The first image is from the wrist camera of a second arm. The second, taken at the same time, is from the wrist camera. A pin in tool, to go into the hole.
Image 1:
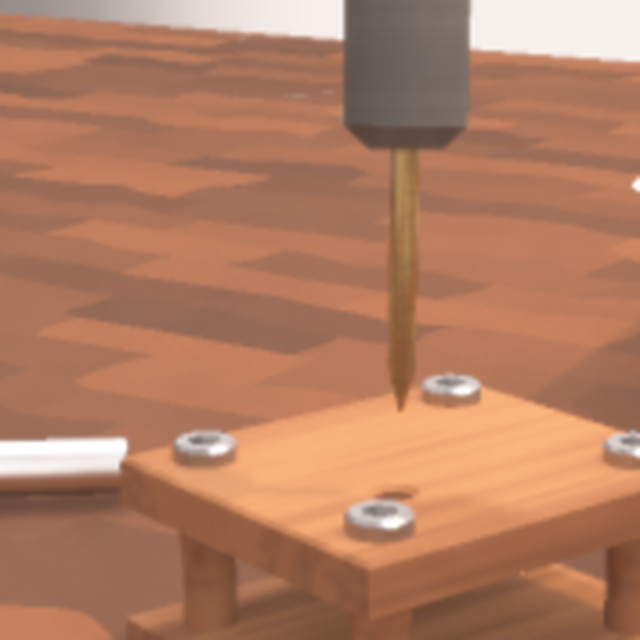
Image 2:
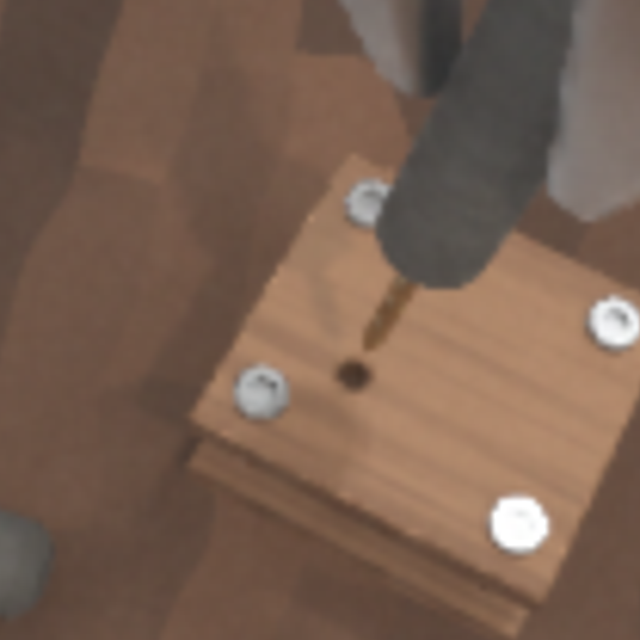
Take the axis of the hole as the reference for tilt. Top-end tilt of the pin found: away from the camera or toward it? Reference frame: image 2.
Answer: The top end is tilted 4° away from the camera.

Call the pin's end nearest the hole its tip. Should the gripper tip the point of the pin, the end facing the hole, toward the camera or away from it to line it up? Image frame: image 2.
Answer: Away from it

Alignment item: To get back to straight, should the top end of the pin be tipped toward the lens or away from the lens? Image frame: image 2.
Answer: The top end should be tipped 4° toward the lens.

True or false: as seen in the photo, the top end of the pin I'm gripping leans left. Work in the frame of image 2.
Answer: False

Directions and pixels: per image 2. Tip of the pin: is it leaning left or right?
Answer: Left.
